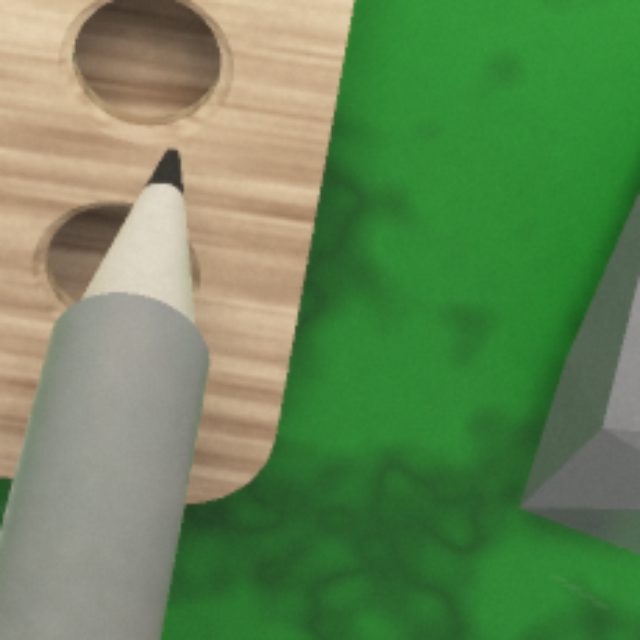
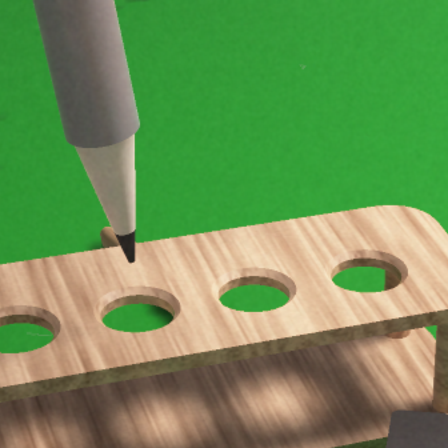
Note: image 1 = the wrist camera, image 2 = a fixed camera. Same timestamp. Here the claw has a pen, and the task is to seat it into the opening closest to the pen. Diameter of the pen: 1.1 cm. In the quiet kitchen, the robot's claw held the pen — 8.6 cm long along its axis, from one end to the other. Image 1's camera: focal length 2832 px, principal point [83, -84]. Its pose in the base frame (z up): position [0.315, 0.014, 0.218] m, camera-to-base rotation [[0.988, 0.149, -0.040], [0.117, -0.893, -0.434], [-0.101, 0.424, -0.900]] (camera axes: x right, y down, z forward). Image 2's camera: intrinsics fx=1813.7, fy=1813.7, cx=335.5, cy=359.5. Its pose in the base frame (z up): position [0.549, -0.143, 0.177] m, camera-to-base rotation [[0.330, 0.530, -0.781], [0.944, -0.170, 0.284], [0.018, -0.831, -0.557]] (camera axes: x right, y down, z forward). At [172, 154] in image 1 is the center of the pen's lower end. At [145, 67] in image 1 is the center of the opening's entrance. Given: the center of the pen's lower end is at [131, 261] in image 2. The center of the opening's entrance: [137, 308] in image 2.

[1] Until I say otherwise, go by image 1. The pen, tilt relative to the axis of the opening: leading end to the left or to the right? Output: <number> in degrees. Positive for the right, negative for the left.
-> 2

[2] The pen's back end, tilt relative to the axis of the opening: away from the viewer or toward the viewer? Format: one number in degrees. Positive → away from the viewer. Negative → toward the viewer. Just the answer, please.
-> 8

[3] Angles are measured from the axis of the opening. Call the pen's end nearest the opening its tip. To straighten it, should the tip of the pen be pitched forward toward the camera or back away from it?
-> The tip should be pitched back away from the camera.

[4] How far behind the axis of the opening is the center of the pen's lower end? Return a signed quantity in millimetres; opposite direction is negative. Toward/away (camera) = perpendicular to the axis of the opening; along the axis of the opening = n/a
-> 1.1

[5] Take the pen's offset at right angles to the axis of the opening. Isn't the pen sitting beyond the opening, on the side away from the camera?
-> Yes
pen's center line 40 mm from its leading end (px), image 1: [87, 544]
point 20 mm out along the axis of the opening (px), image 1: [123, 200]
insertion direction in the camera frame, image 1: [0.10, -0.42, 0.90]
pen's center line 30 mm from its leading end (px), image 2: [91, 82]
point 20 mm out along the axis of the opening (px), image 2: [131, 196]
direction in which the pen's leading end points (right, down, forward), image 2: [0.13, 0.82, 0.56]
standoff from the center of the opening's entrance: 10.5 mm
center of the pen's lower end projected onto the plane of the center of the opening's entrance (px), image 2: [134, 319]
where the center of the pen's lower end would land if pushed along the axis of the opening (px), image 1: [182, 85]
